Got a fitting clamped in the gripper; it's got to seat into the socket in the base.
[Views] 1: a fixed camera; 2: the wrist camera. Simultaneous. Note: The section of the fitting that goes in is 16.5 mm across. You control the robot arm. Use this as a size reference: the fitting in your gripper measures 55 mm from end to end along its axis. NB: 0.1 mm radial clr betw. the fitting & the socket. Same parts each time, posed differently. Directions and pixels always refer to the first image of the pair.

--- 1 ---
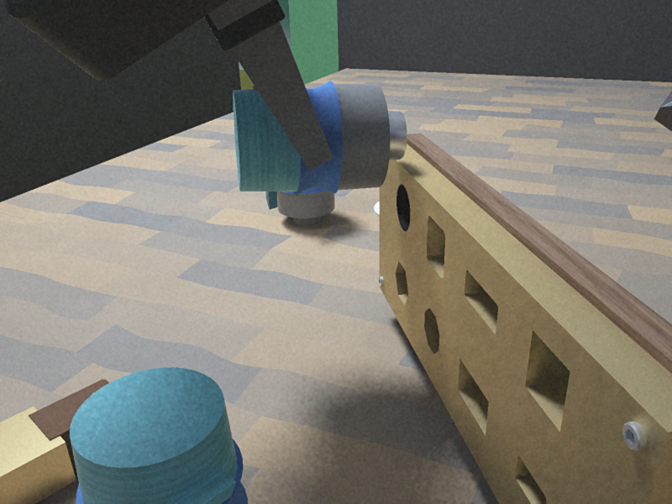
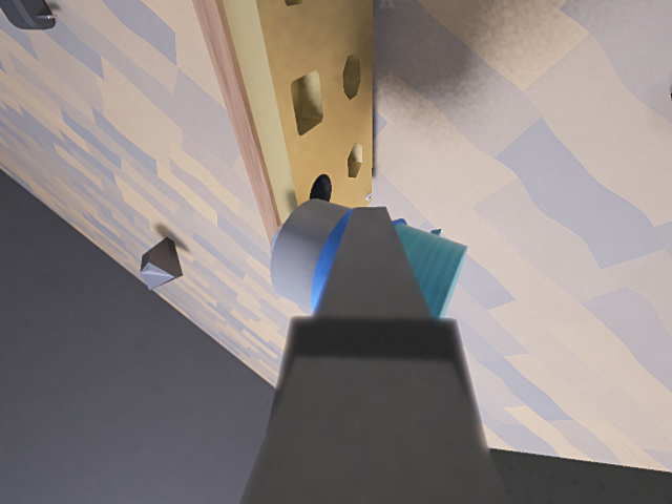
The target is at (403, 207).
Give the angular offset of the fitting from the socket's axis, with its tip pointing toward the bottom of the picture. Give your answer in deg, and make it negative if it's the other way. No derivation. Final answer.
2
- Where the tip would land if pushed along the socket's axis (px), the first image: (401, 135)
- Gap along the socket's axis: 0.5 mm

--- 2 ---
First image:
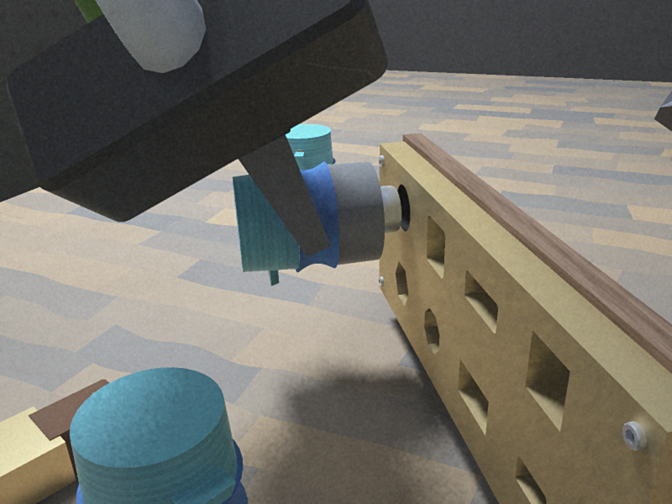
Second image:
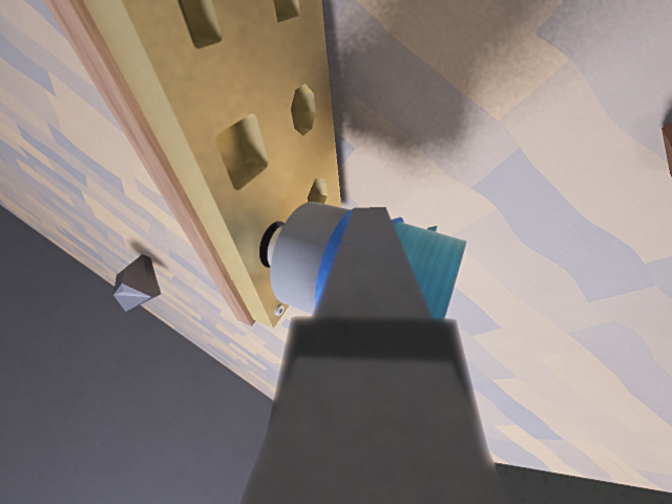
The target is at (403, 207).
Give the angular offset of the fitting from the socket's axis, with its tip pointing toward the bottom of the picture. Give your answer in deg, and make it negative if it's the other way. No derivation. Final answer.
0
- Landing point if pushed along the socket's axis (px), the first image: (403, 207)
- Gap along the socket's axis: 3.0 mm

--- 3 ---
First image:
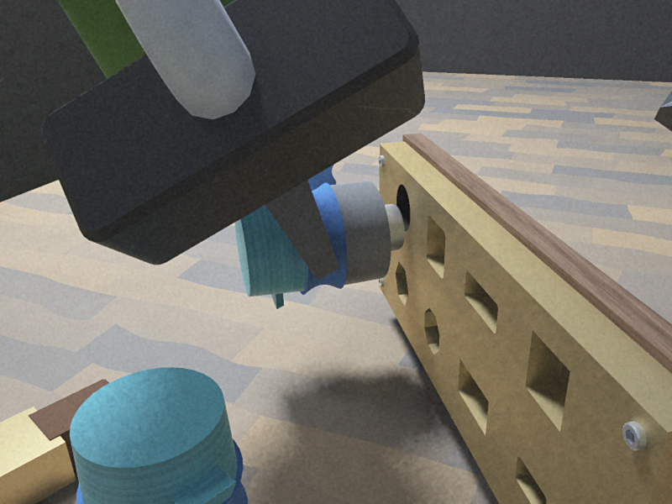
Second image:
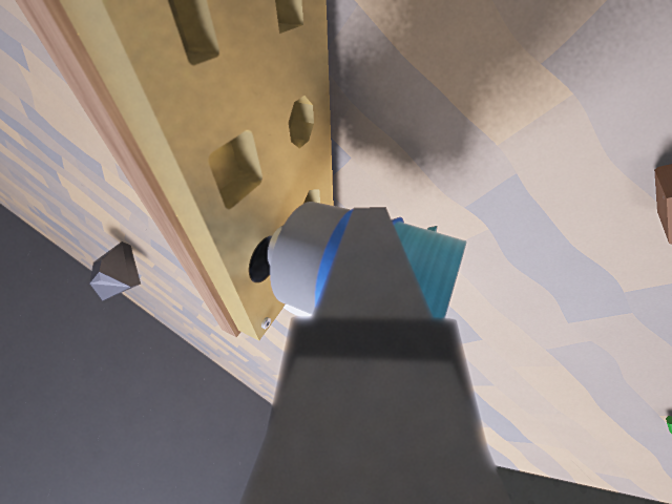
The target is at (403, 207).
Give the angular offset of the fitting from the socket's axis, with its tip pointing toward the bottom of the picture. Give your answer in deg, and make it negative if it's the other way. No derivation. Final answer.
-2
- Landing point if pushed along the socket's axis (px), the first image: (403, 225)
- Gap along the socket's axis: 2.8 mm
